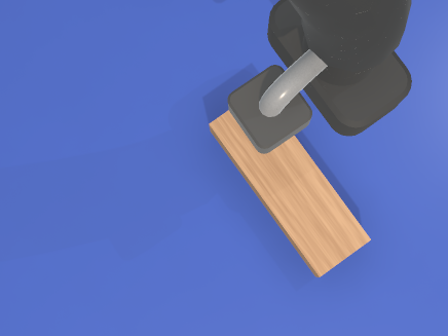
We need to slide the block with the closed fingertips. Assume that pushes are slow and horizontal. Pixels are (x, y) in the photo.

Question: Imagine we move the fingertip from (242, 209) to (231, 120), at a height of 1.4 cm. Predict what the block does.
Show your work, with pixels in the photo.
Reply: In the photo, it goes mostly up.
The center of mass is at (288, 183).
The push's line passes left of the center of mass.
Pushing up, left of the center of mass, turns it clockwise.
Answer: It slides, and turns clockwise by about 15° (seen from above).
